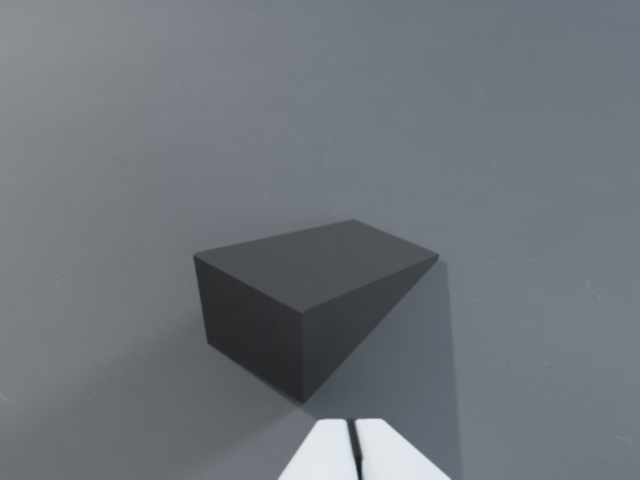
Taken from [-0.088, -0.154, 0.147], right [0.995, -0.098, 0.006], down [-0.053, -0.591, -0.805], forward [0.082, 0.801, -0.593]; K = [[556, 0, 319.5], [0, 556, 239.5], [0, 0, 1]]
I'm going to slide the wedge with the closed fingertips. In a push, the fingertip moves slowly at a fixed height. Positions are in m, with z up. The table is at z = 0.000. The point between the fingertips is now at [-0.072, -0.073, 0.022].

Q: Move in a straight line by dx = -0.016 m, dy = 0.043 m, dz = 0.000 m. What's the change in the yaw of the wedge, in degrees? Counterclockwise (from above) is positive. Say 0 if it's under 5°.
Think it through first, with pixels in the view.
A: The push goes from [350, 446] to [280, 328].
In the view, it goes mostly up.
The center of mass is at [312, 289]. Projected to the push's height, it's at [312, 272].
The push's line passes left of the center of mass.
Pushing up, left of the center of mass, turns it clockwise.
Answer: -11

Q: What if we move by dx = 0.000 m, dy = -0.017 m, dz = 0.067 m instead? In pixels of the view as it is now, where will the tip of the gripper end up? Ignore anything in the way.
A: [382, 292]

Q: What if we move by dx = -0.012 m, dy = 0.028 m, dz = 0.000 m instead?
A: [297, 364]
